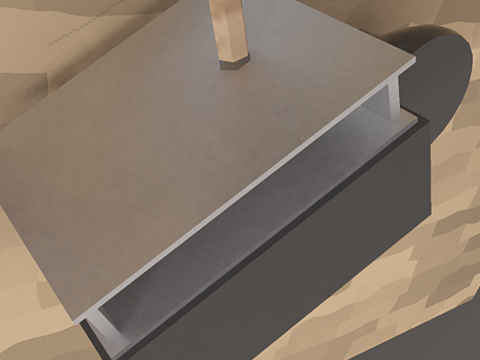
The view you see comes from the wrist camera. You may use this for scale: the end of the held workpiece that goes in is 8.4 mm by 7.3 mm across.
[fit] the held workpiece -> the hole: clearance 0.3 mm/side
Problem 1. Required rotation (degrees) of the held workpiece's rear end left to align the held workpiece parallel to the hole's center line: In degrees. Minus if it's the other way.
+8

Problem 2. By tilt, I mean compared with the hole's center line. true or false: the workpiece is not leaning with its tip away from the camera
true

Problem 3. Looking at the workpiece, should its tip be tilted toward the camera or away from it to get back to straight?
away

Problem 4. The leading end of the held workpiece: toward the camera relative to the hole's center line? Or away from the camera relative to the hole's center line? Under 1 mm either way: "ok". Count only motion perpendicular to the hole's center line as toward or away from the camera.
away

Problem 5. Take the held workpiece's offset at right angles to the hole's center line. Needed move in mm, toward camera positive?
1.5 mm

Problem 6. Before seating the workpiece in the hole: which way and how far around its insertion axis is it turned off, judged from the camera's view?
clockwise 6°
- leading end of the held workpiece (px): (233, 53)
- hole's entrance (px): (234, 59)
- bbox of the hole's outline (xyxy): [219, 49, 250, 70]
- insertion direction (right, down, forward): [0.33, 0.55, 0.76]
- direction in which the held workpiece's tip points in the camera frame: [0.21, 0.65, 0.73]

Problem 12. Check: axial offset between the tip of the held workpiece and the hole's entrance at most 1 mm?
yes
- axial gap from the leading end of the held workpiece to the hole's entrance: 0.8 mm
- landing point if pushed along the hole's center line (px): (234, 55)
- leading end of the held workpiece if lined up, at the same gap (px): (233, 57)
